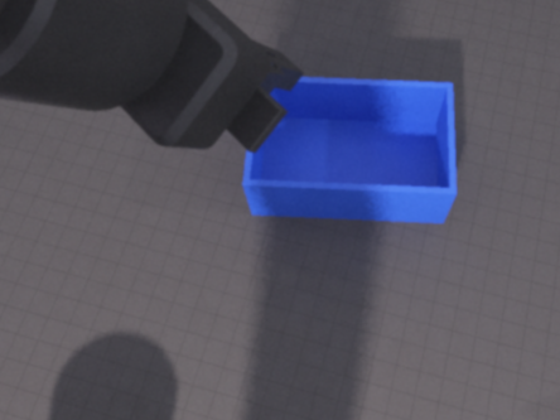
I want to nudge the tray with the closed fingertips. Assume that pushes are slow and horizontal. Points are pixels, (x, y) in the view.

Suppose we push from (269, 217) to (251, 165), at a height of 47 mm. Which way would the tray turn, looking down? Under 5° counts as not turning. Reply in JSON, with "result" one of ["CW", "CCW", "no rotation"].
{"result": "CW"}
